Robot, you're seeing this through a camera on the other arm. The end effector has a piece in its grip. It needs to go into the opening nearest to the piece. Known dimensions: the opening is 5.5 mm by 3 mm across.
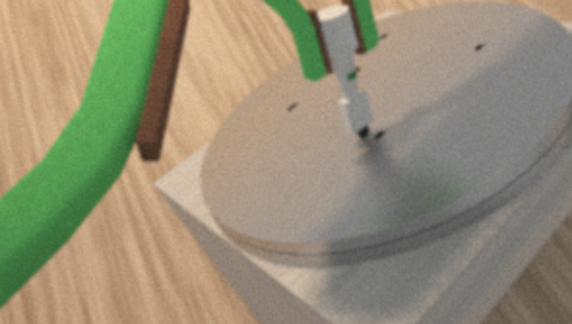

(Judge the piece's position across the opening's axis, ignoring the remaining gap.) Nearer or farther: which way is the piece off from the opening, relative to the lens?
Farther
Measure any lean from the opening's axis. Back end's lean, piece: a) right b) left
a
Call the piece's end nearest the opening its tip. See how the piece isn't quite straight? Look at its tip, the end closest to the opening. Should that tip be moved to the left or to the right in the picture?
Right
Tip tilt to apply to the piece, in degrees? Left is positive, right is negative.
-8.8°
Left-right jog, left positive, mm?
-5.7 mm
